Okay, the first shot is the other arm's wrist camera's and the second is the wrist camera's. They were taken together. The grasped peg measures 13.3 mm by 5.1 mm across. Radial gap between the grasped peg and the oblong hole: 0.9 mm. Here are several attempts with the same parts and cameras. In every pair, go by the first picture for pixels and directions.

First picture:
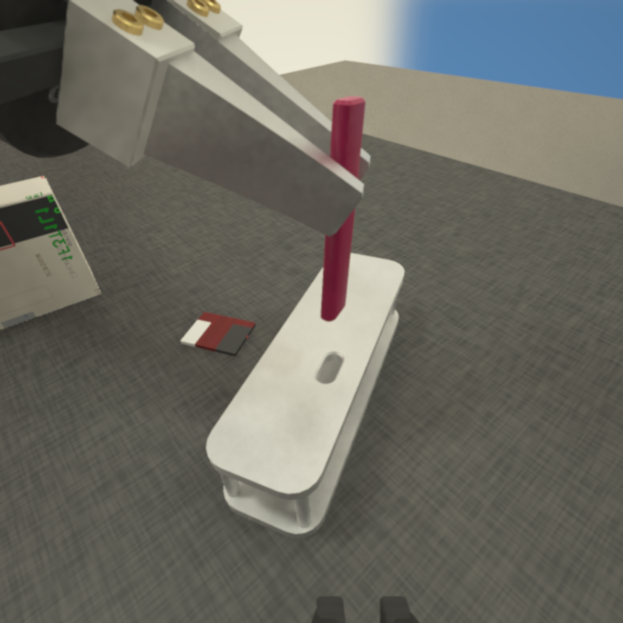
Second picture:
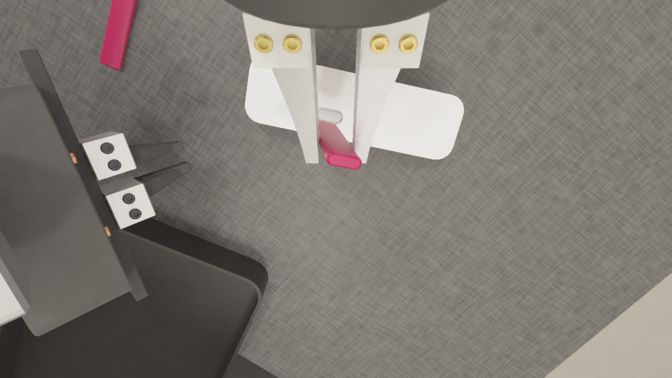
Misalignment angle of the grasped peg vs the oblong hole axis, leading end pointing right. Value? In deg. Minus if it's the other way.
-4
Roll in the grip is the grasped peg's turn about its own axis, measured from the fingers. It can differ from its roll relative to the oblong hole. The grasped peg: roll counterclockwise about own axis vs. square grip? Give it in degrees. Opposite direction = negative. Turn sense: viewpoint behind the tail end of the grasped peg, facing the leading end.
-14
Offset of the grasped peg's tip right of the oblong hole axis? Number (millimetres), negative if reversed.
+1.5

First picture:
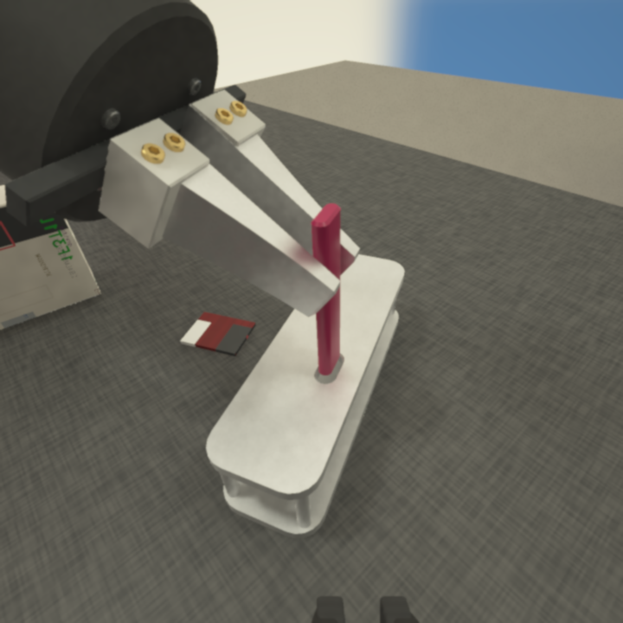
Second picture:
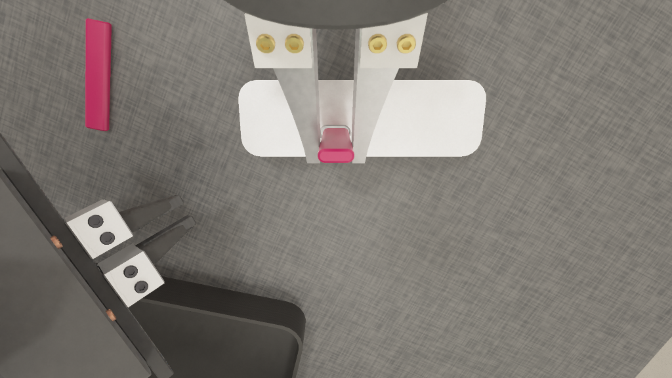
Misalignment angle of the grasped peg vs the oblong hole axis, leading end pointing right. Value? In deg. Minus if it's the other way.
0
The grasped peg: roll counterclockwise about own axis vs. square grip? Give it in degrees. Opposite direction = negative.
0
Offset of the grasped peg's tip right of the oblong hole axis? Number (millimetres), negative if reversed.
0.0

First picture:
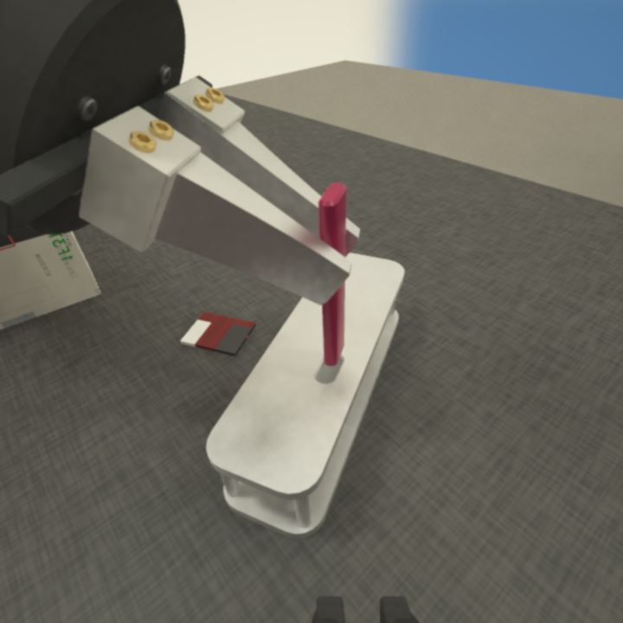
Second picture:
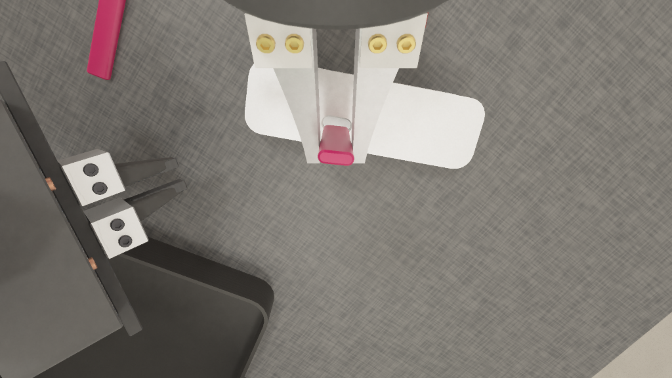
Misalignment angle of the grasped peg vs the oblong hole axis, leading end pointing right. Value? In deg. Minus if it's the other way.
0
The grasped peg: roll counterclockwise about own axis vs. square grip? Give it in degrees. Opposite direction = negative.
-6
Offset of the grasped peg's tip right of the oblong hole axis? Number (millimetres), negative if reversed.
+1.8

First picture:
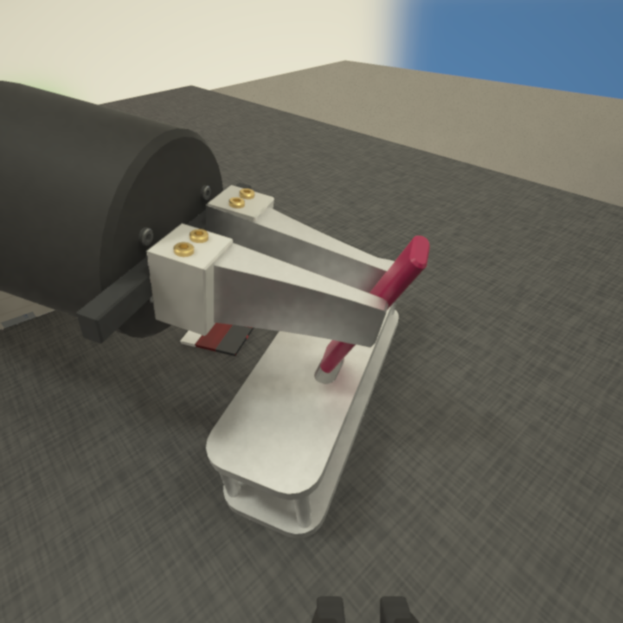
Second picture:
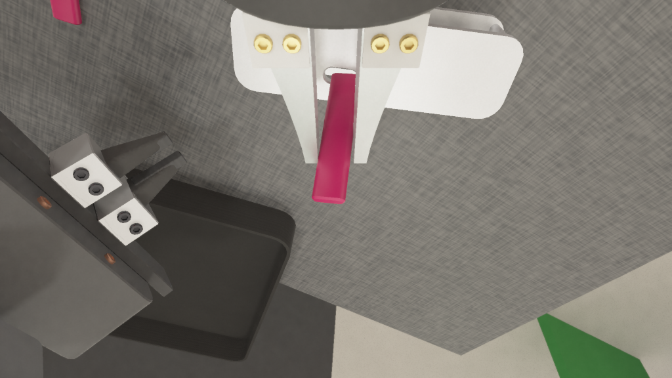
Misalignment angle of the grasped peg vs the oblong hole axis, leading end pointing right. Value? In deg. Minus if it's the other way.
-24
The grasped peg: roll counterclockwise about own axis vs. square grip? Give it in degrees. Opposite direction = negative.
+3
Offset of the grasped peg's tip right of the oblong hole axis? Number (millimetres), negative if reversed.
-0.3
